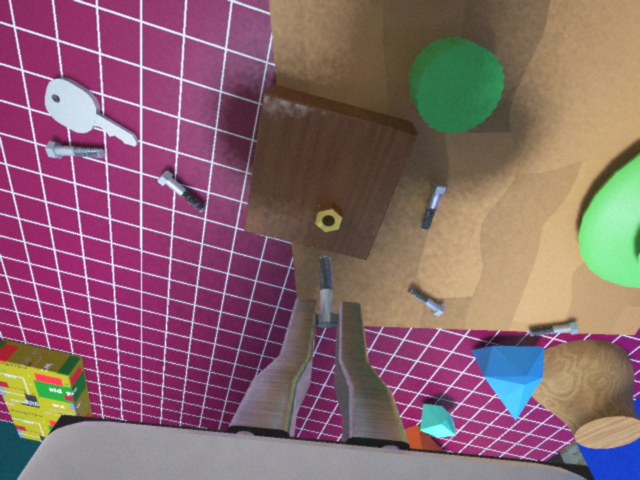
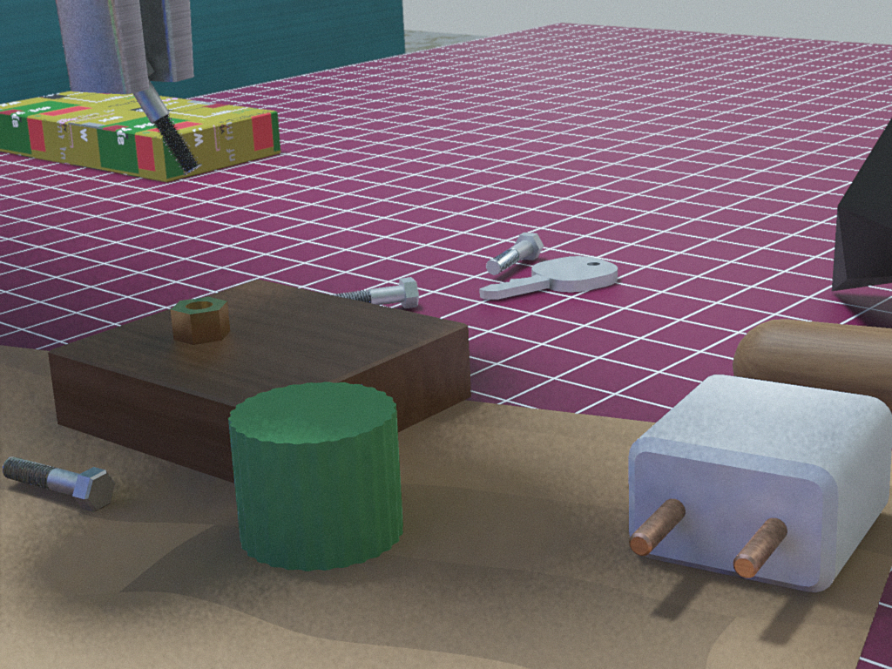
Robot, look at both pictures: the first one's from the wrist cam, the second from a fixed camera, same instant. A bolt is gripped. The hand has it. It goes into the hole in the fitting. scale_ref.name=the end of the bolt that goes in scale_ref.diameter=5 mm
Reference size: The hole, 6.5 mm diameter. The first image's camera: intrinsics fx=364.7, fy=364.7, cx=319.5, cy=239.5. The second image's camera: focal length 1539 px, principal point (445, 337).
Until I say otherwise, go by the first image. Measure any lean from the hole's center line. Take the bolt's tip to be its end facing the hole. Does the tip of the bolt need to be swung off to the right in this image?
Yes.
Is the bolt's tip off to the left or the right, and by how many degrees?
The left, 7°
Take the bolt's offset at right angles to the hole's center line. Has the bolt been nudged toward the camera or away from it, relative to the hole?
Toward it
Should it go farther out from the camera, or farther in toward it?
Farther out from the camera, 2 mm.
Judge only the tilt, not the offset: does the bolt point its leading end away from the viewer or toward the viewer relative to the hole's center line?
Toward
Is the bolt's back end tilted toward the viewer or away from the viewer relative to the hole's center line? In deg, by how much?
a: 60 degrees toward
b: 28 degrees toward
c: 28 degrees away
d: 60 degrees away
c
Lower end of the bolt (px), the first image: (324, 258)
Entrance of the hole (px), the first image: (328, 220)
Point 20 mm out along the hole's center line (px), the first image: (326, 244)
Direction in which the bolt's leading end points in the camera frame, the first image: [-0.03, -0.90, 0.44]
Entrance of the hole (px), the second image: (199, 305)
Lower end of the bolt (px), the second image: (192, 170)
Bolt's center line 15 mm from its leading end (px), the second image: (157, 113)
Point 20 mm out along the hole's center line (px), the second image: (190, 223)
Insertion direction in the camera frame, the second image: [0.04, 0.95, 0.32]
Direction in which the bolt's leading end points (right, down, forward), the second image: [0.51, 0.85, 0.16]
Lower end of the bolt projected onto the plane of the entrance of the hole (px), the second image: (206, 306)
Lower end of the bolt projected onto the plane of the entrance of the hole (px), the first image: (329, 216)
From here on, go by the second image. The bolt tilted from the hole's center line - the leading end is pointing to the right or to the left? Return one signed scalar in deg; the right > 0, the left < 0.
26
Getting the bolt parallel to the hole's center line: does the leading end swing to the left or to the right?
Left
